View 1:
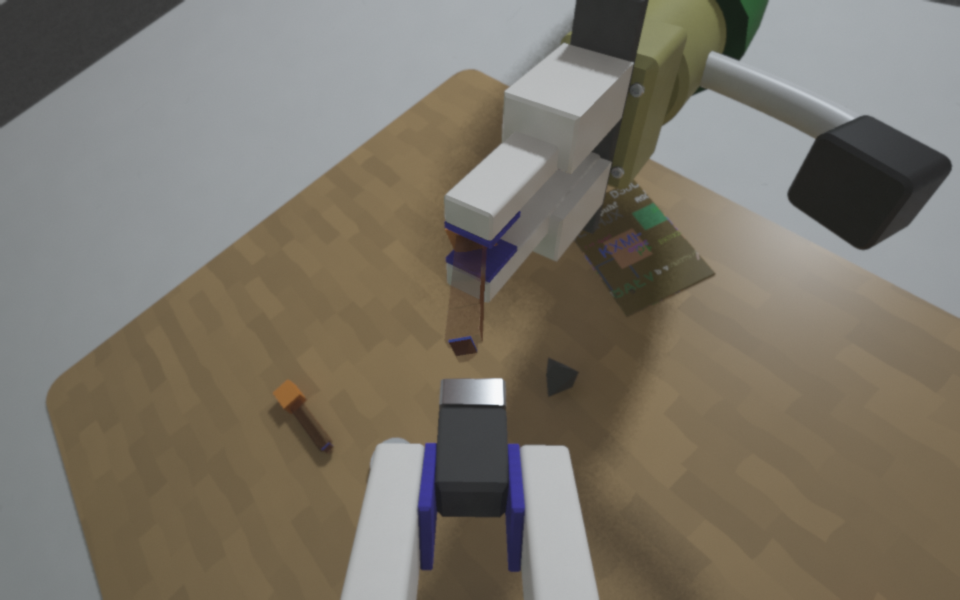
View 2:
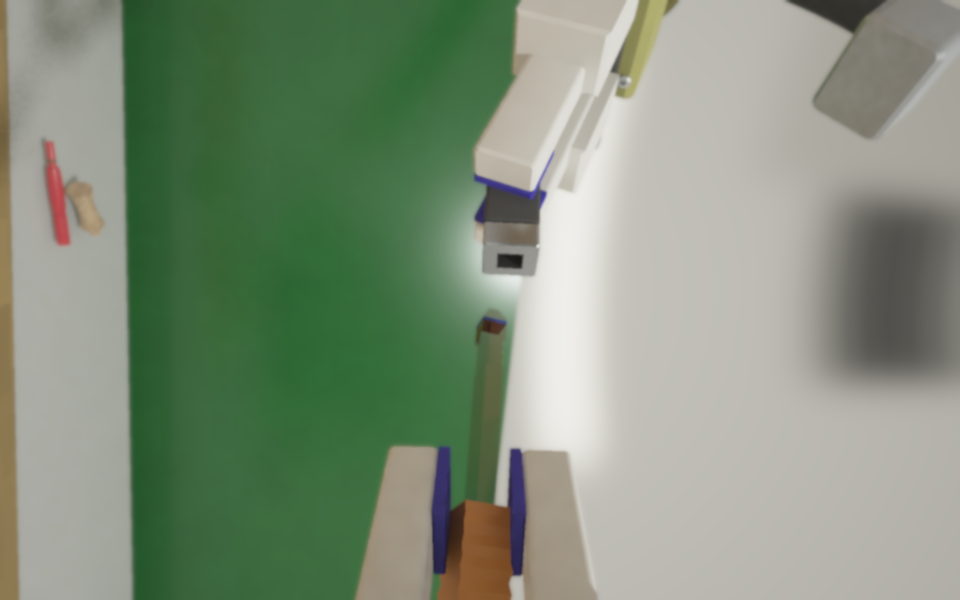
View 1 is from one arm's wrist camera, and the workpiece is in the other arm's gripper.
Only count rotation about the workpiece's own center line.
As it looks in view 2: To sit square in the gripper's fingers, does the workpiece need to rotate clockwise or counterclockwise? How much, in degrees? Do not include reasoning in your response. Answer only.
counterclockwise, 18.4°
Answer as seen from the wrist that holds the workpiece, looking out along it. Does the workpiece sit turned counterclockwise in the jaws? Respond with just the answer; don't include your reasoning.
no
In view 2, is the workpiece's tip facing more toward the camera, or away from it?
away
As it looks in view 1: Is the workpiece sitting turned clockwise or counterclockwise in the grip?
counterclockwise
